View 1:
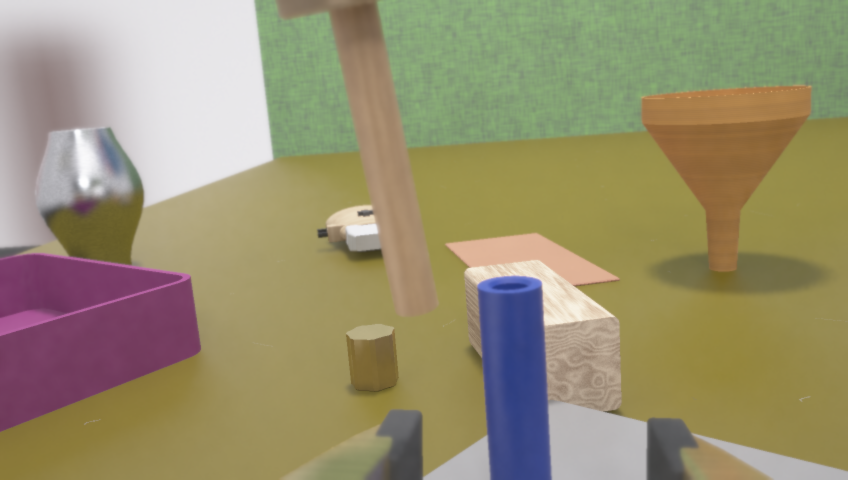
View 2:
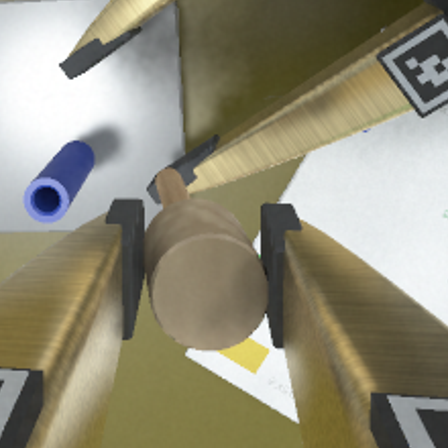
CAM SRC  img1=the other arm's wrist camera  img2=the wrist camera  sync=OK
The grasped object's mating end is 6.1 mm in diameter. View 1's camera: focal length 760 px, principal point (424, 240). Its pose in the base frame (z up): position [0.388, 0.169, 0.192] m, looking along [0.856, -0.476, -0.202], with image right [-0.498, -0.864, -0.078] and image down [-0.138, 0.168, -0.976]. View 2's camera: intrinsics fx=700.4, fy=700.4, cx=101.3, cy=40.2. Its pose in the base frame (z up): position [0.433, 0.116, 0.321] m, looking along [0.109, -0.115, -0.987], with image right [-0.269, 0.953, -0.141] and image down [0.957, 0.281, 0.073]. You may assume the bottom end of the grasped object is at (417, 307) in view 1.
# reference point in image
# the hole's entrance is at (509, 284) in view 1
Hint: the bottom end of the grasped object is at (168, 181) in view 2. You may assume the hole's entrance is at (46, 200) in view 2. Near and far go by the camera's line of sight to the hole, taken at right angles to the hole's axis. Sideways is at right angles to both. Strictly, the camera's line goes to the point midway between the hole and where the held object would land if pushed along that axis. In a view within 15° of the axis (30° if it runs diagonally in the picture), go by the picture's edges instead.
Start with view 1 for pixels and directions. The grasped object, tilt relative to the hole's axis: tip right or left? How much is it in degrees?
6° right

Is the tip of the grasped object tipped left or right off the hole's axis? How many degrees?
6° right

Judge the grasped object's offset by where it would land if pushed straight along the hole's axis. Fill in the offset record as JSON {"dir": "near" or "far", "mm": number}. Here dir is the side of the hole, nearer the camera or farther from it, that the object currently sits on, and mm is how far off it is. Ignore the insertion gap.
{"dir": "near", "mm": 27}

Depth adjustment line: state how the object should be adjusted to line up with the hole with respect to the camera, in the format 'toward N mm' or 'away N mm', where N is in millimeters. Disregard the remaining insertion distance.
away 27 mm

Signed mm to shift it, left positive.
-15 mm

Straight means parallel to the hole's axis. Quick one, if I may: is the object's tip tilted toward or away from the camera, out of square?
Away

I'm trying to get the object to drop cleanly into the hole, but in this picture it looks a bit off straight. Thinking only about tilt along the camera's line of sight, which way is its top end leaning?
Toward the camera
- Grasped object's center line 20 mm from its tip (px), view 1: (387, 168)
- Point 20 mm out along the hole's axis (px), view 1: (503, 170)
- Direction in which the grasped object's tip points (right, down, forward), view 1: [0.19, 0.94, 0.30]
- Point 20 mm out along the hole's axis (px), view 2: (25, 228)
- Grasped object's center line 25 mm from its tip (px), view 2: (182, 217)
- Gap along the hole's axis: 5 mm
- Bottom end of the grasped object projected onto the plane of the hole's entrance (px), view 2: (169, 175)
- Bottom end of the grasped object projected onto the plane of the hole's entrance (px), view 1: (419, 341)

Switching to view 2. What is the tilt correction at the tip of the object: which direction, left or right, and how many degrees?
Right, 8°

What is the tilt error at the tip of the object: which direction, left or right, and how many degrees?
Left, 8°
